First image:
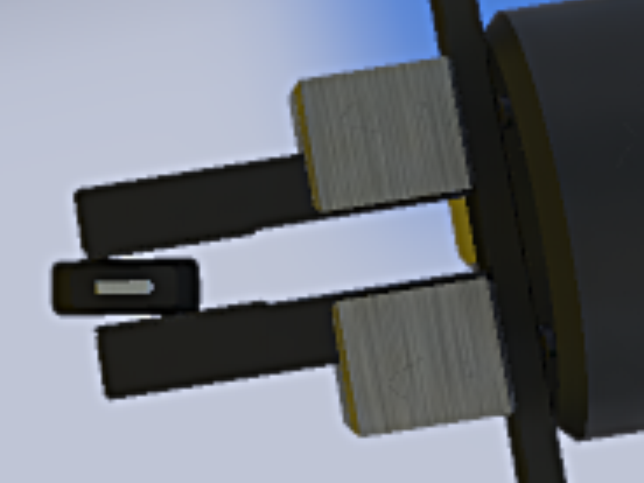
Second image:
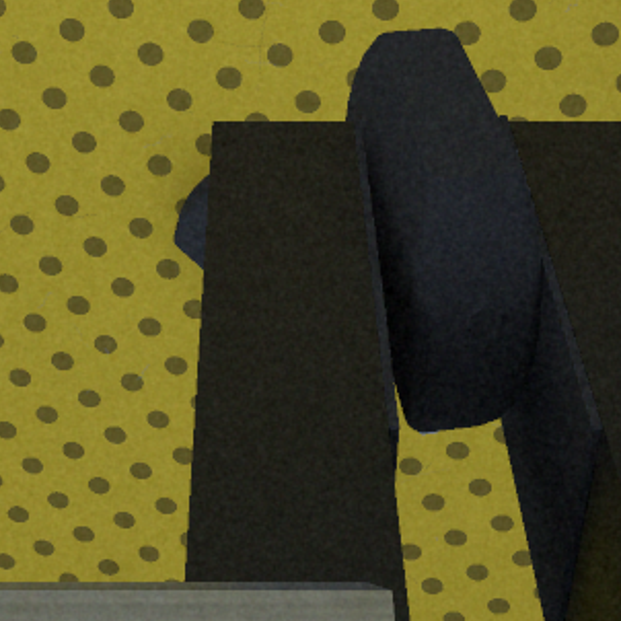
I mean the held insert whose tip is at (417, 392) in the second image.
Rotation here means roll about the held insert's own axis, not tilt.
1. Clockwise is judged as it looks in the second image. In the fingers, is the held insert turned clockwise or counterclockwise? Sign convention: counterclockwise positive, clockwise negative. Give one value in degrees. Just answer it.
8
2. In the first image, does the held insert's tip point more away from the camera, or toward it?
toward
